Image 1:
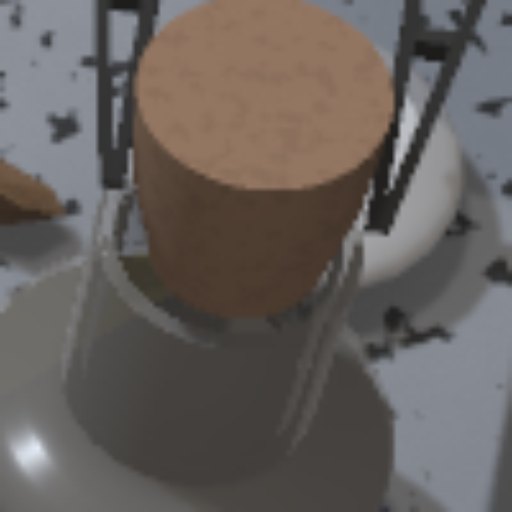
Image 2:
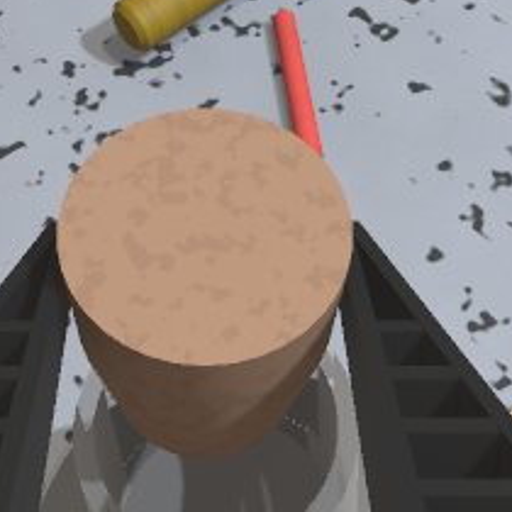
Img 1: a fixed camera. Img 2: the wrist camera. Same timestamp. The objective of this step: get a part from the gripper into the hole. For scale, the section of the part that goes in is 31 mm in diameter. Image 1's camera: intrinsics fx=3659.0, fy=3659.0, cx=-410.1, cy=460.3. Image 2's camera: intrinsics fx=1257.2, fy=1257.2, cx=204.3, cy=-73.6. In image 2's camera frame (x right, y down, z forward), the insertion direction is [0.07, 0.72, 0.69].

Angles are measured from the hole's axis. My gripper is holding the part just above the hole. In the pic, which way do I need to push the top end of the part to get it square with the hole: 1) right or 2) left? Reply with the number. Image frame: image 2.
2
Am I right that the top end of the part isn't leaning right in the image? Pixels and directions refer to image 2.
No
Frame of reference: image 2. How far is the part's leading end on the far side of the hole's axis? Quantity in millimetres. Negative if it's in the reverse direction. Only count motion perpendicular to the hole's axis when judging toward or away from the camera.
5
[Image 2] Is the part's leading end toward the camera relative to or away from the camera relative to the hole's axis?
away
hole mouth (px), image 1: [228, 240]
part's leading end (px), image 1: [237, 247]
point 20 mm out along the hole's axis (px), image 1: [254, 150]
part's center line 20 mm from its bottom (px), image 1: [253, 153]
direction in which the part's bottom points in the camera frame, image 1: [0.04, 0.57, 0.82]
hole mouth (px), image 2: [215, 422]
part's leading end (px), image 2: [204, 365]
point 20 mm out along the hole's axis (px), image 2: [204, 346]
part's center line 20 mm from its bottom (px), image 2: [204, 285]
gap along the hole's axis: 5 mm
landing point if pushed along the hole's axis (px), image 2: [207, 385]
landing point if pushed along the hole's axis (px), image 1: [230, 271]
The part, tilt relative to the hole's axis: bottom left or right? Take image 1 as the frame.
right
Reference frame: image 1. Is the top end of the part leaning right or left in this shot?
Left.
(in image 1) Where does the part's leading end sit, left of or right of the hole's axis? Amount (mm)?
1 mm right
